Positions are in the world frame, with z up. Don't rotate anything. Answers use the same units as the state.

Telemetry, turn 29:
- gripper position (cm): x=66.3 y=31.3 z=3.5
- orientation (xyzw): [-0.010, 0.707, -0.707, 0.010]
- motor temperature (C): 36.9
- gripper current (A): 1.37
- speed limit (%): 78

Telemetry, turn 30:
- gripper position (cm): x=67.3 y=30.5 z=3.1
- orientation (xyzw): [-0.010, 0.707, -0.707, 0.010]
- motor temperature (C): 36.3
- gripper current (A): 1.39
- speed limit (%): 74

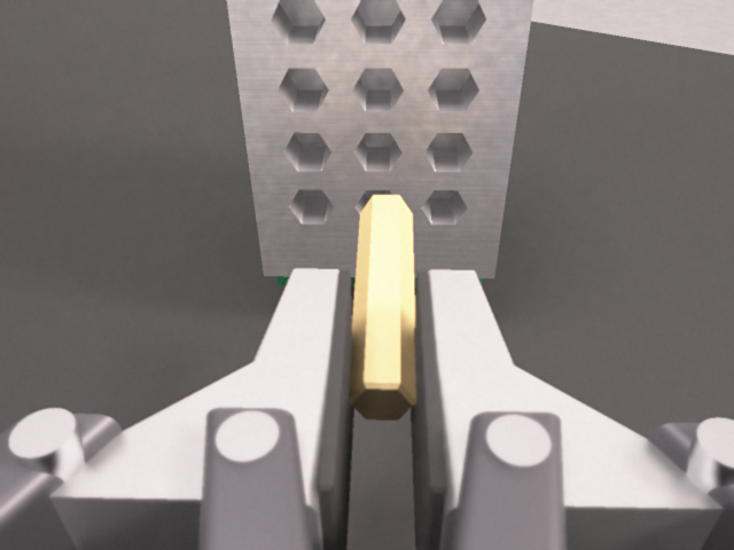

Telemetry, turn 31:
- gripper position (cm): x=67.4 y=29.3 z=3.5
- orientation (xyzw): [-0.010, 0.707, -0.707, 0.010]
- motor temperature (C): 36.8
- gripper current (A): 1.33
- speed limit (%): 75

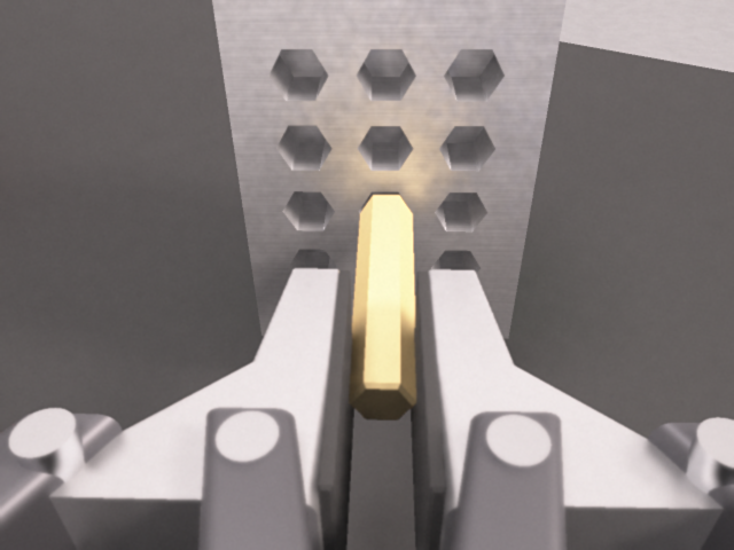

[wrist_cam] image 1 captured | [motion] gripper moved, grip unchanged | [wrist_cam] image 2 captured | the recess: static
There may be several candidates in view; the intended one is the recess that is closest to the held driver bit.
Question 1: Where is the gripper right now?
x=67.4 y=29.3 z=3.5
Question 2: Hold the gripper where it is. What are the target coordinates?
x=67.4 y=29.3 z=3.5
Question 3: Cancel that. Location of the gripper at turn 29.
x=66.3 y=31.3 z=3.5
